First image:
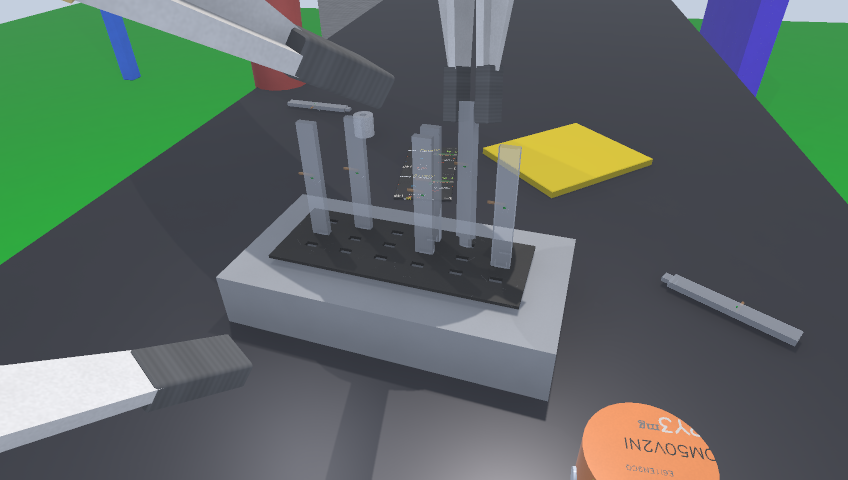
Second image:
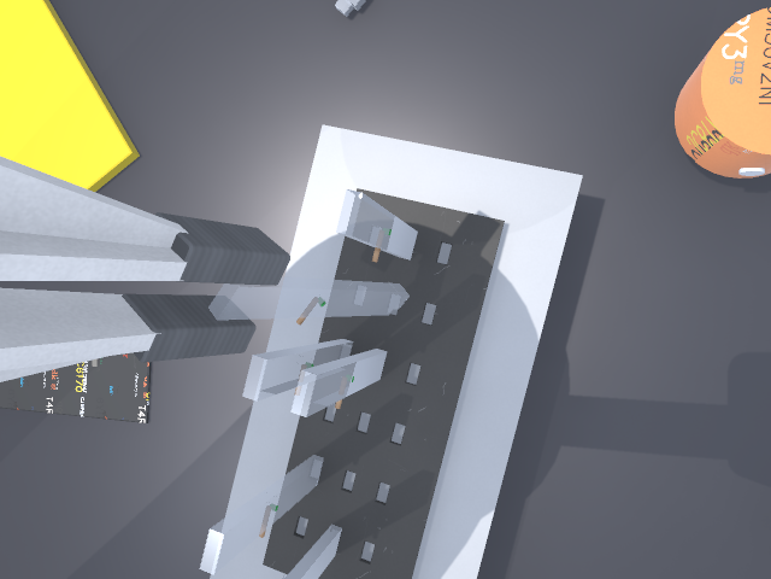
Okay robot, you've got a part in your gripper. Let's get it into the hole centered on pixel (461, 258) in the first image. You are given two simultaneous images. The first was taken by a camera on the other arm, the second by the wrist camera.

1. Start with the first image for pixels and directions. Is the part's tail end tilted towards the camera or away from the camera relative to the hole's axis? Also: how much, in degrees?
away, 19°

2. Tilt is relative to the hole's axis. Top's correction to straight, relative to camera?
19° toward the camera.

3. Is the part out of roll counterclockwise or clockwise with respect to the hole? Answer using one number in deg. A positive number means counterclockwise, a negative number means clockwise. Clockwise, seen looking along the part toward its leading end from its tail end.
-30

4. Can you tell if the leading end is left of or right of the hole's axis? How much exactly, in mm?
right, 1.7 mm

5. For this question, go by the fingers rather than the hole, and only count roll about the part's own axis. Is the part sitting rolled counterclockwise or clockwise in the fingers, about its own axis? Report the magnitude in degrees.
clockwise, 10°

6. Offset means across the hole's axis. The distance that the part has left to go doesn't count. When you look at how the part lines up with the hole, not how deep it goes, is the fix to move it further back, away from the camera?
Yes

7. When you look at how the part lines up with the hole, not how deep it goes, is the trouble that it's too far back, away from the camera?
No
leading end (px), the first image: [465, 246]
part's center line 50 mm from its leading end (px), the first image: [467, 152]
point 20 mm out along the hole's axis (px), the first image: [462, 228]
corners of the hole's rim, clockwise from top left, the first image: [456, 255], [469, 257], [467, 261], [454, 258]
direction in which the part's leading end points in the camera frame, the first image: [0.00, 0.97, 0.26]
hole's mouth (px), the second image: [393, 304]
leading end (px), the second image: [401, 299]
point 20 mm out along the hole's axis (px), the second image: [379, 304]
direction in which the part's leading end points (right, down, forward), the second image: [0.54, 0.02, 0.84]
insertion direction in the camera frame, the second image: [0.24, 0.03, 0.97]
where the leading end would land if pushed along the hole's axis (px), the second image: [409, 300]
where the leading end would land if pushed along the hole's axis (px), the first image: [464, 264]
